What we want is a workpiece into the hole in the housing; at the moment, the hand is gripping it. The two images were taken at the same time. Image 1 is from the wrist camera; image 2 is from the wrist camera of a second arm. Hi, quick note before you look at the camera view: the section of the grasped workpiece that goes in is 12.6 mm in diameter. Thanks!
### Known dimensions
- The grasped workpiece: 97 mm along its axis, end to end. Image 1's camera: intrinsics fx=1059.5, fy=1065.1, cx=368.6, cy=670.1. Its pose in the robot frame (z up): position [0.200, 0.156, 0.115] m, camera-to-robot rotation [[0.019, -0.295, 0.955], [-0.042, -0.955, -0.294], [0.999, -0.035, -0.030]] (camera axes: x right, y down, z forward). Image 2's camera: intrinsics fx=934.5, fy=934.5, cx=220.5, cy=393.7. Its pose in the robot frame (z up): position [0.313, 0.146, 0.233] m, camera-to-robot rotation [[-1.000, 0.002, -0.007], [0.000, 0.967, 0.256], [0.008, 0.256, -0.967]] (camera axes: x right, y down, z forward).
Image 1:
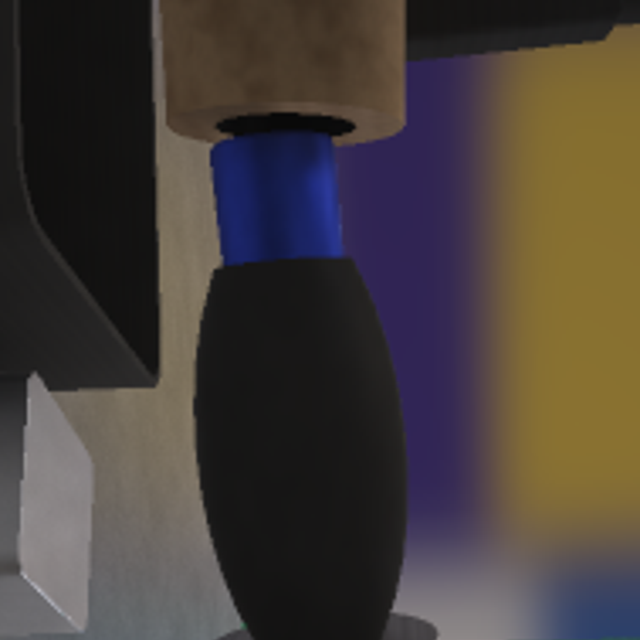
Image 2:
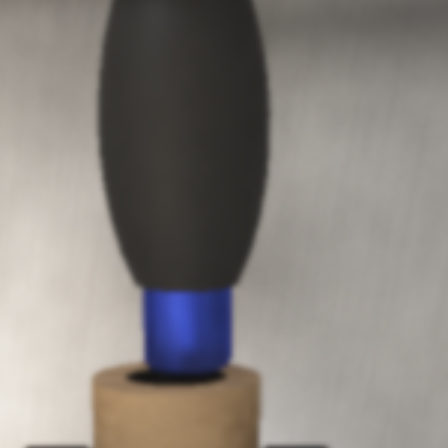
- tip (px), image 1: (271, 143)
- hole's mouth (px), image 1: (286, 127)
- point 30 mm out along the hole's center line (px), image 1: (295, 431)
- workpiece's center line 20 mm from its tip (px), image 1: (292, 351)
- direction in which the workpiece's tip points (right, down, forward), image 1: [-0.08, -0.95, -0.30]
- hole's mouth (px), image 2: (176, 375)
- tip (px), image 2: (187, 362)
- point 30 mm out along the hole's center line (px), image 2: (173, 156)
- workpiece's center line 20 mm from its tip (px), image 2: (185, 219)
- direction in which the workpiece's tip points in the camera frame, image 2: [0.00, 0.96, 0.29]
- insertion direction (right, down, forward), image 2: [0.00, 0.97, 0.23]
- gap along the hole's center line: 0.0017 m
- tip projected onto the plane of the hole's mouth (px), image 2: (188, 373)
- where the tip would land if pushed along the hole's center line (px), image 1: (270, 124)

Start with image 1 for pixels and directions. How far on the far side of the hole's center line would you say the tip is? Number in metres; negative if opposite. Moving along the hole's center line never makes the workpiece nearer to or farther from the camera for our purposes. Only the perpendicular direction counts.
-0.0015

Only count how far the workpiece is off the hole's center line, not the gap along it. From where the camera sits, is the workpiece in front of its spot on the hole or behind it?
in front

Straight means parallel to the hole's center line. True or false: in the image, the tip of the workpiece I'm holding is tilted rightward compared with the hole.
False

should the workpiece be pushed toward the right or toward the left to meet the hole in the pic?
toward the right
